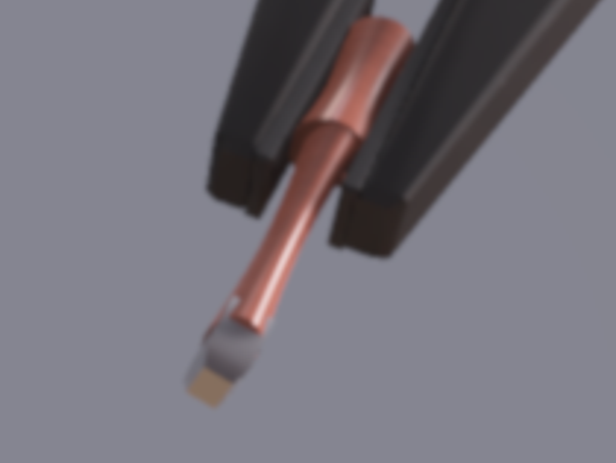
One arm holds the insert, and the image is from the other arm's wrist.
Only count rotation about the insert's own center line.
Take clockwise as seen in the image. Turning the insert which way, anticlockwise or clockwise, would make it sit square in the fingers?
anticlockwise
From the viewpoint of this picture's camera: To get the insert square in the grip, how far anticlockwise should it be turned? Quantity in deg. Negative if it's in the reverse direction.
16
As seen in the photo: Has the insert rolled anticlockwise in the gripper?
no
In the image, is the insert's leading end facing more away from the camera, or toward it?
toward
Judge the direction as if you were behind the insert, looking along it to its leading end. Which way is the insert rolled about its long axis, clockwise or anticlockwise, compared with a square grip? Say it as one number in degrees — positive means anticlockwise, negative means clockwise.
16
